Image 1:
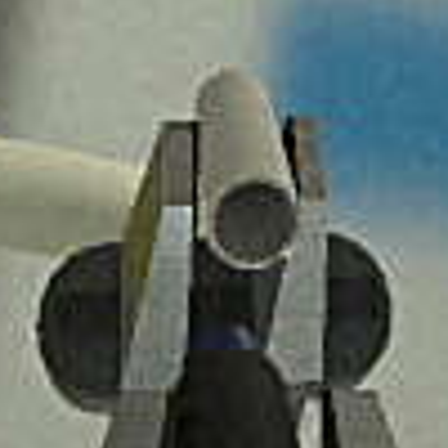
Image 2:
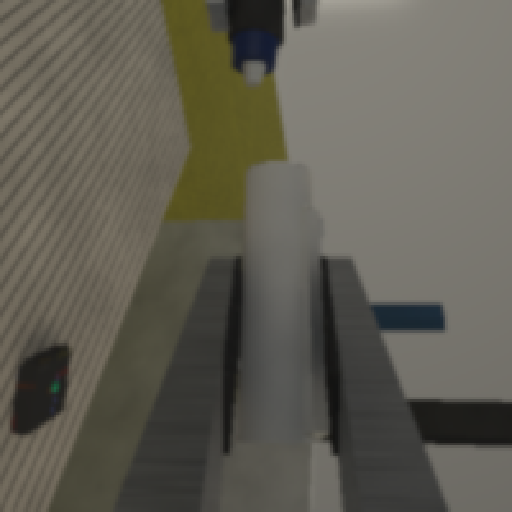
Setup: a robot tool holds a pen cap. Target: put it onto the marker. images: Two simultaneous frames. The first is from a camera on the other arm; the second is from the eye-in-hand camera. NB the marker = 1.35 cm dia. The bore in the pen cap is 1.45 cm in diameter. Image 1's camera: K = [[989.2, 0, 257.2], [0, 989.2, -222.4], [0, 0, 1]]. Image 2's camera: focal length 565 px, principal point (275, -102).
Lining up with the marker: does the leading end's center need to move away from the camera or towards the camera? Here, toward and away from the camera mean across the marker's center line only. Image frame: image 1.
Away

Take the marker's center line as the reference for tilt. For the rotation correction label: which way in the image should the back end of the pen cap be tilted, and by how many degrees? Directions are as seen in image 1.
Left, 2°

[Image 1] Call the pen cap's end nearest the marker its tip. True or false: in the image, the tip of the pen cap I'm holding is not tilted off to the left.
False

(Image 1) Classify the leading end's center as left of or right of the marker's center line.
Right

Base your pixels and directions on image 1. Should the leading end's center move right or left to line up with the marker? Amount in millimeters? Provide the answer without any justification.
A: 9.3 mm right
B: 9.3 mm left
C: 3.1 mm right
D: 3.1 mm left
B
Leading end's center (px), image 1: (253, 222)
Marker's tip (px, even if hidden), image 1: (219, 342)
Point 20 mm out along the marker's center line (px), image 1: (207, 269)
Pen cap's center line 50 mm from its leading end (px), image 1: (232, 107)
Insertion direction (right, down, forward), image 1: [0.14, 0.07, -0.99]
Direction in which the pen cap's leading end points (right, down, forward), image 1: [0.10, 0.07, -0.99]
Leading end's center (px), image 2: (278, 171)
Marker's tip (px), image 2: (252, 83)
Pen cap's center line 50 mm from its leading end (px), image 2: (278, 438)
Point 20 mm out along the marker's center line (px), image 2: (246, 160)
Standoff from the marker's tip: 20.0 mm
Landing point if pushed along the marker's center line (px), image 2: (281, 96)
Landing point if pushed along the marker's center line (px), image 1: (271, 289)

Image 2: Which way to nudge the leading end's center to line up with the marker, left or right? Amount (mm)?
Left, 8.3 mm

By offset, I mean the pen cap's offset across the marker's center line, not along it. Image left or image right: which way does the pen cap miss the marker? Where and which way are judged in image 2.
Image right
